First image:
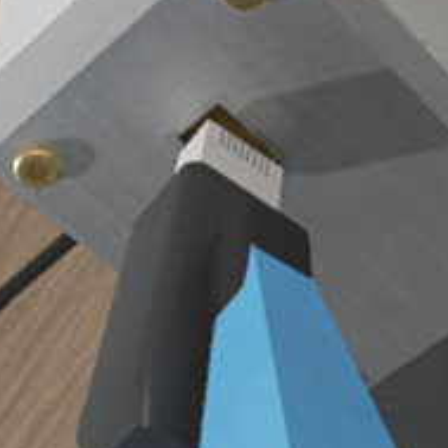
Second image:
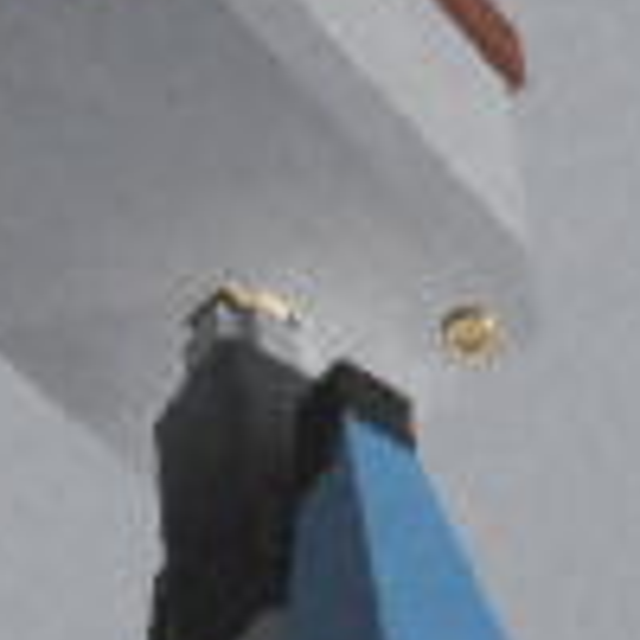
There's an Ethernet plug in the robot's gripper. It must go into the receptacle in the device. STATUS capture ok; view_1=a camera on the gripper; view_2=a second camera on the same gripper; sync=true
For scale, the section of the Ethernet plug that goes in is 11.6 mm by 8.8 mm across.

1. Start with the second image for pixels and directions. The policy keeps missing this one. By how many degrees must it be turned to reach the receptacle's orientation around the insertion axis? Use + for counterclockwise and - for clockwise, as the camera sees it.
-12°
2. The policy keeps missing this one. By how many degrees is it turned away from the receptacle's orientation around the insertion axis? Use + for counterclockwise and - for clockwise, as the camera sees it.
12°
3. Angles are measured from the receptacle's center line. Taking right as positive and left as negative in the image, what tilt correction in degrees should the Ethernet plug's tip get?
9°
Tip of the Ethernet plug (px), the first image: (231, 160)
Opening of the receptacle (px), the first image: (230, 149)
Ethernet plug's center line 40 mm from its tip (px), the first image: (191, 369)
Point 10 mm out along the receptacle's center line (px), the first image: (234, 194)
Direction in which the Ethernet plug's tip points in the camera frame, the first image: [0.10, -0.65, 0.75]
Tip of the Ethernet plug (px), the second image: (243, 346)
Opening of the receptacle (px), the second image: (245, 338)
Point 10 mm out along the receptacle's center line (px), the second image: (238, 383)
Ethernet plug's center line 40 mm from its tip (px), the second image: (278, 562)
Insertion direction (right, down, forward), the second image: [0.03, -0.58, 0.81]
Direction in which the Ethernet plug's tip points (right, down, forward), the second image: [-0.13, -0.58, 0.81]
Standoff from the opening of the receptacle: 2.3 mm
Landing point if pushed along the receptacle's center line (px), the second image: (245, 336)
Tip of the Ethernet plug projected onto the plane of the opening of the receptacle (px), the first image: (230, 150)
